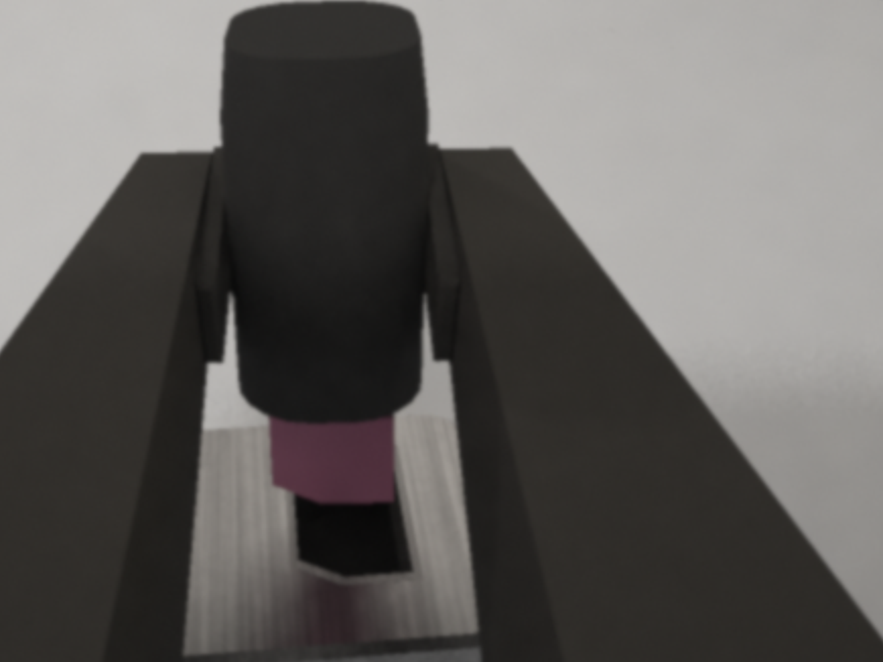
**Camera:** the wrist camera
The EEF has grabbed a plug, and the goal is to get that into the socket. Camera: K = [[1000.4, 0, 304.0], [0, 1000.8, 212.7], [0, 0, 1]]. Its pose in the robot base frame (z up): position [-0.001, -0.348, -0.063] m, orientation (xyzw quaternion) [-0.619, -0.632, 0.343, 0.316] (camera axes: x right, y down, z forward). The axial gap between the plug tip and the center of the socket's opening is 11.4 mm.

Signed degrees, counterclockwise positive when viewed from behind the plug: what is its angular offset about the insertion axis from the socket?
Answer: -5

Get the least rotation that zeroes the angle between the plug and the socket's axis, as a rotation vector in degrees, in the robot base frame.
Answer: [-1, 9, 0]

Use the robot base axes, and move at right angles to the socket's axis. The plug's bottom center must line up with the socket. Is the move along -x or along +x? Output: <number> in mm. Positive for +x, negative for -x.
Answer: -2.1

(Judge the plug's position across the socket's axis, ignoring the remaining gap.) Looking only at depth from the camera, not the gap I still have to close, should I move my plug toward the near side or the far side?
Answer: Toward the far side.

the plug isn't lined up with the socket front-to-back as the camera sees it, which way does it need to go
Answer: back, away from the camera

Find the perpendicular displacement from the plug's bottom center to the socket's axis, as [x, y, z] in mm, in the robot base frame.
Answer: [-2.1, 1.5, 0.0]

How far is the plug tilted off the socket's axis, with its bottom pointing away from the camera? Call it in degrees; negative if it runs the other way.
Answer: -9

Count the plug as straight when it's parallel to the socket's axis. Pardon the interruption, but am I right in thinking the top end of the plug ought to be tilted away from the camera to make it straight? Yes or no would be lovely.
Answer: No

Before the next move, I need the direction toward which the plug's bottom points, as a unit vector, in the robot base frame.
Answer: [0.15, 0.01, -0.99]

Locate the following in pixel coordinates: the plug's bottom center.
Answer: [331, 448]

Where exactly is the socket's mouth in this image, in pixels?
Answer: [348, 512]

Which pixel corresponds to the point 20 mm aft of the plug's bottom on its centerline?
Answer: [327, 256]

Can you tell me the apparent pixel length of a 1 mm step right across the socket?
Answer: 10.0

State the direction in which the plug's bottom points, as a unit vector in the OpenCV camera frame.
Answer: [0.03, 0.90, 0.43]

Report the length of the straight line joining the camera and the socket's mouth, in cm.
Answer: 10.4 cm

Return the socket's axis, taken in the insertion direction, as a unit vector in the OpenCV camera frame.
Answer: [0.03, 0.82, 0.56]

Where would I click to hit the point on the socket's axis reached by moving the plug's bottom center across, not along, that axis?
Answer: [348, 431]

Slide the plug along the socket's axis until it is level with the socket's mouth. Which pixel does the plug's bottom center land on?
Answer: [332, 528]

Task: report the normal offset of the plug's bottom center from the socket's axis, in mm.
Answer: 2.6
